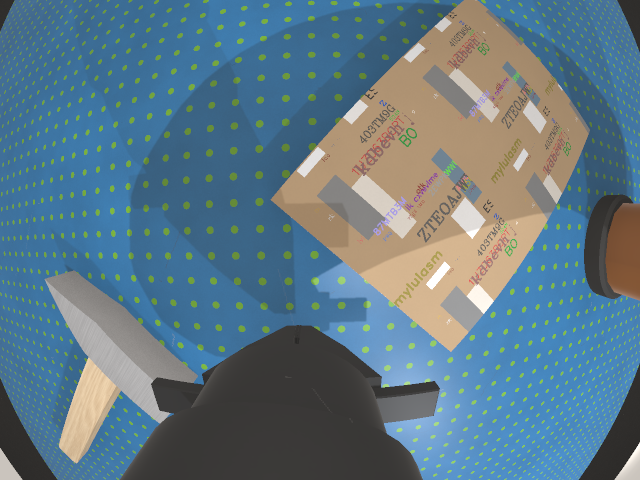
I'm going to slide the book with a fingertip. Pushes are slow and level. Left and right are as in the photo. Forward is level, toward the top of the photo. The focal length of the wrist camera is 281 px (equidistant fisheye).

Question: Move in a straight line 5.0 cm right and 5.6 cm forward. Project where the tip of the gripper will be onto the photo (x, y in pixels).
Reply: (399, 231)

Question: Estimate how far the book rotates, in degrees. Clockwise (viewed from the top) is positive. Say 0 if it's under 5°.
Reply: 0
